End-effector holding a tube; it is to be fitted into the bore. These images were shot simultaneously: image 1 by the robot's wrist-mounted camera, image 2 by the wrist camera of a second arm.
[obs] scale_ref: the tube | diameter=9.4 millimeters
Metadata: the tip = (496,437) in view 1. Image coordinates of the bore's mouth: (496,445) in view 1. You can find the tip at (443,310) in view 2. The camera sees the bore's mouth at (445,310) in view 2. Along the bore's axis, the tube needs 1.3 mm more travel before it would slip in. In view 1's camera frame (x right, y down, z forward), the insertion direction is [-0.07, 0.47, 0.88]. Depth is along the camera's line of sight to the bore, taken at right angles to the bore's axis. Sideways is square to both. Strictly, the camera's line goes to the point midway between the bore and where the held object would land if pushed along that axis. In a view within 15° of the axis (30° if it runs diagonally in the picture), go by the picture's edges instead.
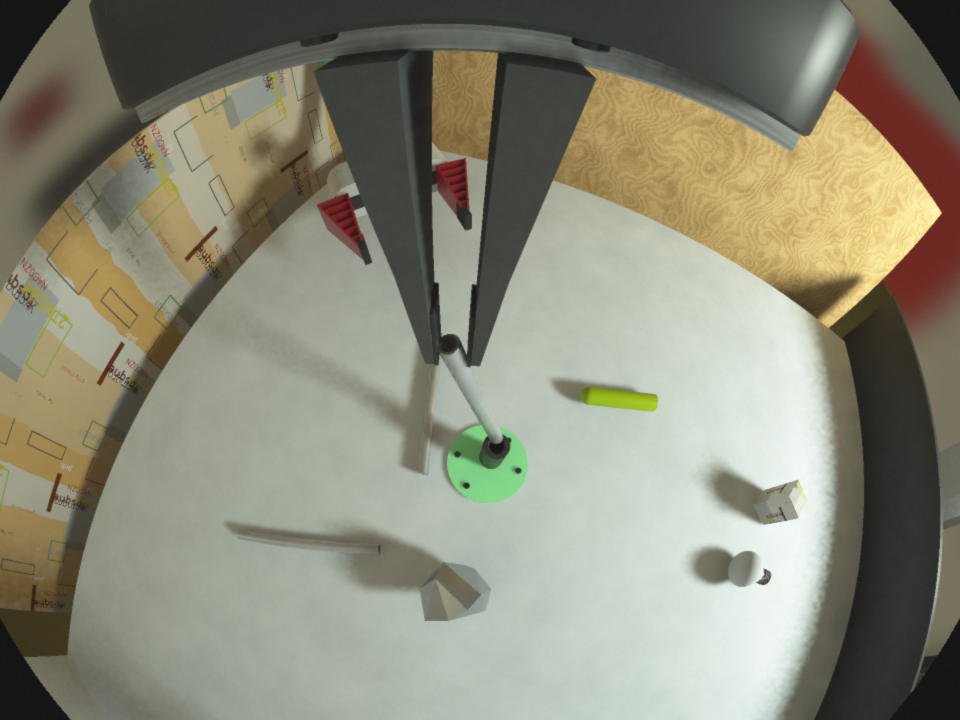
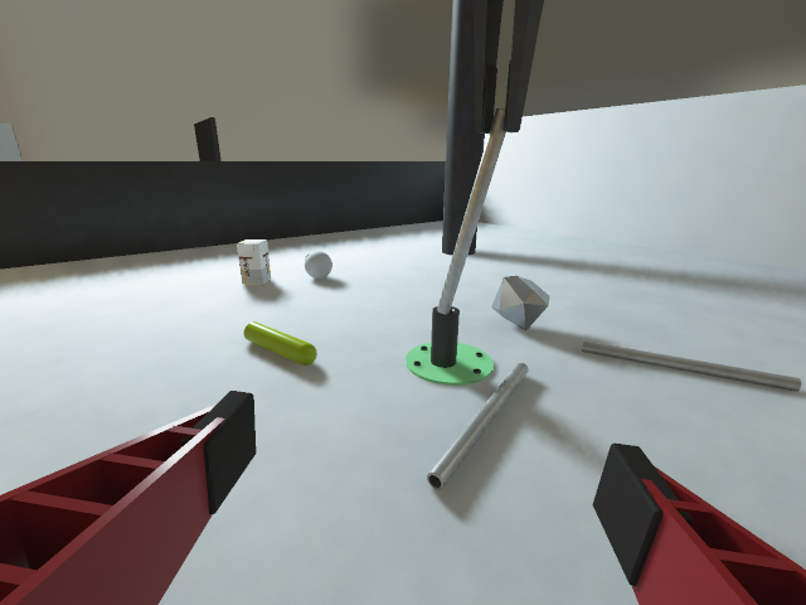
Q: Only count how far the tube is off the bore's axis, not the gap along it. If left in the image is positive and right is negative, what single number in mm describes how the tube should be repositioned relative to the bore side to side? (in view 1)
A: -2.8 mm
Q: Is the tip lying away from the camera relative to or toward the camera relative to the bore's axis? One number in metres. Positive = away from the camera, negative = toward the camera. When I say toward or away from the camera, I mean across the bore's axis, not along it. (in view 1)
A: +0.0052
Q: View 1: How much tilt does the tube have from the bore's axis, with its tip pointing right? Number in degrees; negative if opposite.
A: +13
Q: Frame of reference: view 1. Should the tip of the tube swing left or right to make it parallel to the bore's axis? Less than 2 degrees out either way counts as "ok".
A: left
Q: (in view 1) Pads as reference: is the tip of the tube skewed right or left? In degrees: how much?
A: right, 14 degrees
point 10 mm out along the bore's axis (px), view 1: (498,442)
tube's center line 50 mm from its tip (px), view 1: (484,415)
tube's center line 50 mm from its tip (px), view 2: (463,245)
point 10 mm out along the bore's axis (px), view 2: (446,297)
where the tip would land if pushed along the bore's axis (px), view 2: (442,312)
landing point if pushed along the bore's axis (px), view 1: (496,437)
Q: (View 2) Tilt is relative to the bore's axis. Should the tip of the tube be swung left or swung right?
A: It should be swung right.
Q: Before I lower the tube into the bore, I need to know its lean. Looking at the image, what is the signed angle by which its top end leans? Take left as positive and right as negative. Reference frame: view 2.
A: -13°
